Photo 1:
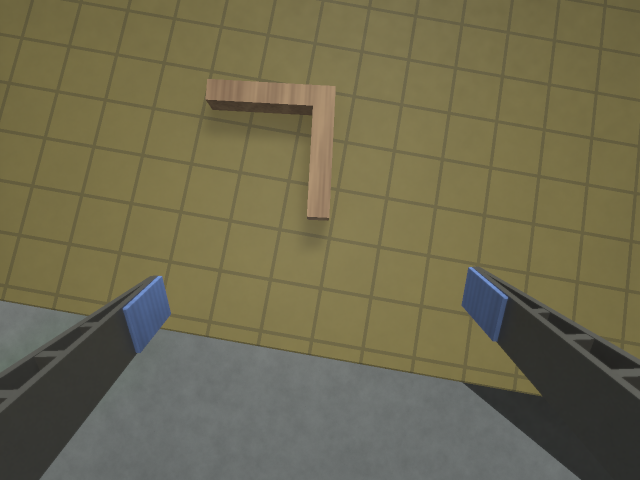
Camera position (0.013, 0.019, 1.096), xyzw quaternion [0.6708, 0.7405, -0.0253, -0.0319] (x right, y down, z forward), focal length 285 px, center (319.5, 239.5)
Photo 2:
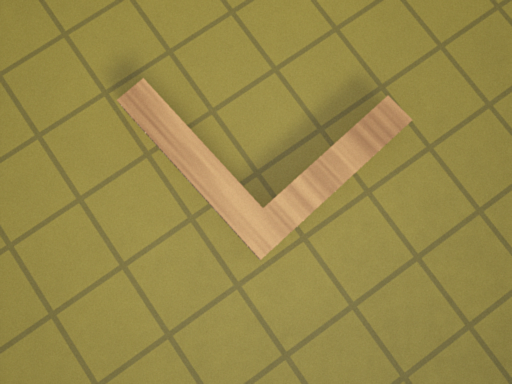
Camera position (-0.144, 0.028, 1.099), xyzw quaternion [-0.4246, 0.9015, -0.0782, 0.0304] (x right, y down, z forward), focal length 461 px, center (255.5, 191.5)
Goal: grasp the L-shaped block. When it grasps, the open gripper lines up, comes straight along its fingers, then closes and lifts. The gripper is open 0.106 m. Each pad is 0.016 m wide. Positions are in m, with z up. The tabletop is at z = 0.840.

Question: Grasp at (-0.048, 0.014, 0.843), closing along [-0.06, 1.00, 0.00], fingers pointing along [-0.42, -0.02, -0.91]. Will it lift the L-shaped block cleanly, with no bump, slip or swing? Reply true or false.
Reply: false
